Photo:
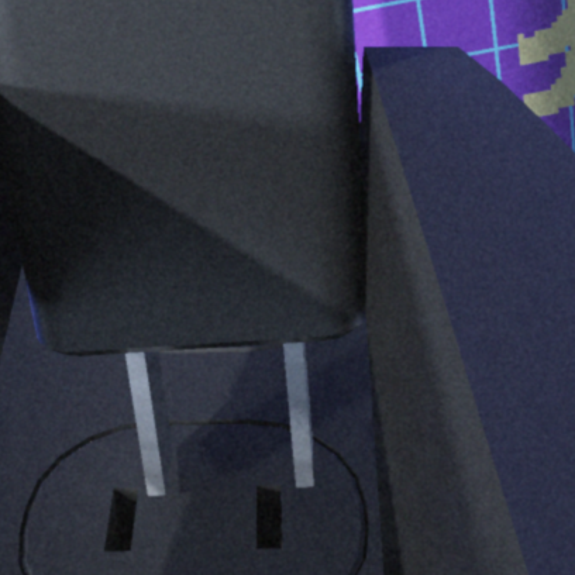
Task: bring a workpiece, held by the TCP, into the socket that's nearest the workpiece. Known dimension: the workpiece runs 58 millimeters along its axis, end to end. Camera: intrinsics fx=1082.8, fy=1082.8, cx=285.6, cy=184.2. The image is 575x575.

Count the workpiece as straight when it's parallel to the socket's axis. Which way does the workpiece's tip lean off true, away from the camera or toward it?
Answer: Toward
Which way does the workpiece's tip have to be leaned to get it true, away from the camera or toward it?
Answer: Away
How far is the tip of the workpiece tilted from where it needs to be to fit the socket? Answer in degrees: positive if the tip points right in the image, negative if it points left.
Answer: +3.6°
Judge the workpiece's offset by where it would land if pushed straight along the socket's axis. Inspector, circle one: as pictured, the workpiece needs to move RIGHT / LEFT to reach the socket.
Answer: Left
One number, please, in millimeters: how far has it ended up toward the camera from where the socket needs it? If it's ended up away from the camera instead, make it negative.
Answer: -3.1 mm
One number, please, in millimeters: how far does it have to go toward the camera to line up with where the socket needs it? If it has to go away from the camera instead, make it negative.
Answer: +3.1 mm
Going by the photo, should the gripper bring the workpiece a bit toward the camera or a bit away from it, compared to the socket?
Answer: A bit toward the camera, 3.1 mm.
